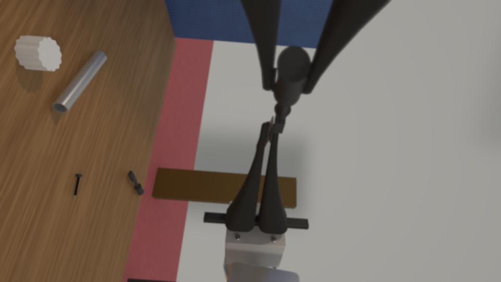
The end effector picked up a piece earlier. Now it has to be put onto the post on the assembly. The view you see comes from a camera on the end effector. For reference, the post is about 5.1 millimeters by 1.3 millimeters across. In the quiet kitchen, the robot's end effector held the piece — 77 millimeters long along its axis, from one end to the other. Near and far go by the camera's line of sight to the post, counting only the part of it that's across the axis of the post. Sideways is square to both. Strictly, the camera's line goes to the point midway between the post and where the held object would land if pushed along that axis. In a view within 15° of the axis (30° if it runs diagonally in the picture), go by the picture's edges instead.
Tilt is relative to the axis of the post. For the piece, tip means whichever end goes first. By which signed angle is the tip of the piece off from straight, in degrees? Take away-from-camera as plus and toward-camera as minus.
-2°

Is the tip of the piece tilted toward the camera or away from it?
toward

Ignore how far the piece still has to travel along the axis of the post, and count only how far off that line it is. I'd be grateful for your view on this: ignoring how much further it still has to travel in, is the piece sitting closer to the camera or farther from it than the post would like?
closer

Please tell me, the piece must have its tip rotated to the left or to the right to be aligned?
To the left.

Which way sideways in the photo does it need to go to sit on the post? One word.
left
